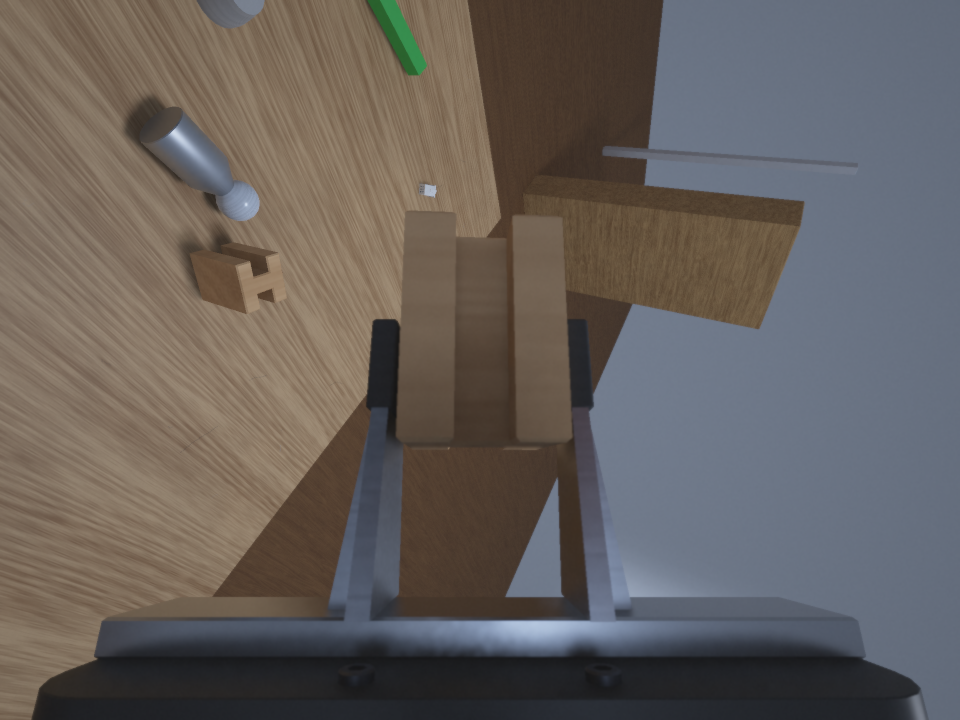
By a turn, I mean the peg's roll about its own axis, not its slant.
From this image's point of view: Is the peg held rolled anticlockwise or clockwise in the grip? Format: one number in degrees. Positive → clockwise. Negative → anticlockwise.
4

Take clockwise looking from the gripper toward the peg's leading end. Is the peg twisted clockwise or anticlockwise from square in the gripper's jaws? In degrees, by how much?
clockwise, 4°

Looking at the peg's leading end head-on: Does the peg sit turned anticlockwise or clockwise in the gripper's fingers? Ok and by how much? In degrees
anticlockwise, 4°
